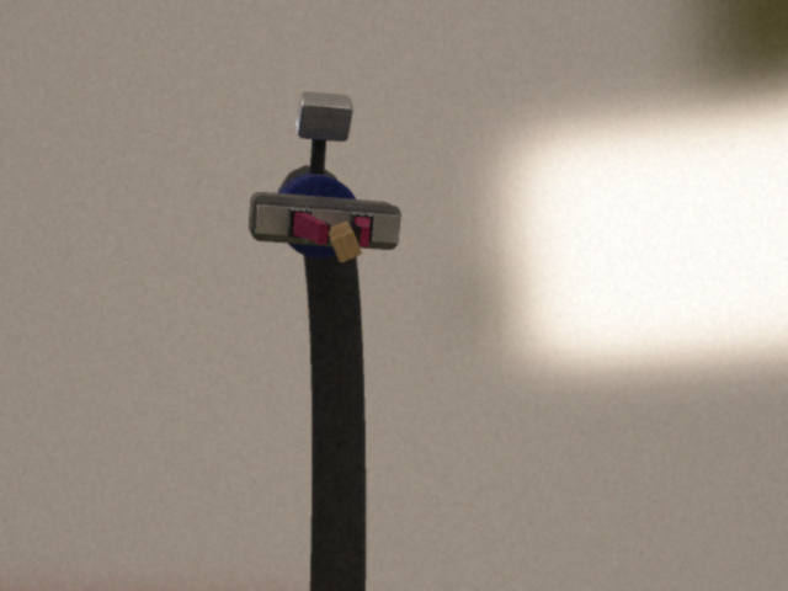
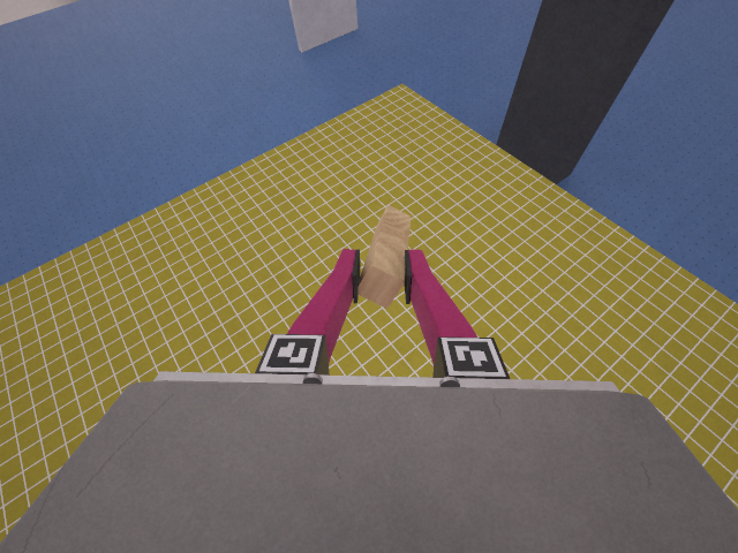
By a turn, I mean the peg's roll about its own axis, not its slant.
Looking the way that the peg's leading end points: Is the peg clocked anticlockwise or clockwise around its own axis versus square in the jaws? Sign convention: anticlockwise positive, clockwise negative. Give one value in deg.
-27
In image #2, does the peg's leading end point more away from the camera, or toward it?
away
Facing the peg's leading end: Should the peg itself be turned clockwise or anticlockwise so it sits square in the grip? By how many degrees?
clockwise, 27°
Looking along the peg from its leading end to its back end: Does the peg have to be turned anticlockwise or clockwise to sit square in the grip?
clockwise
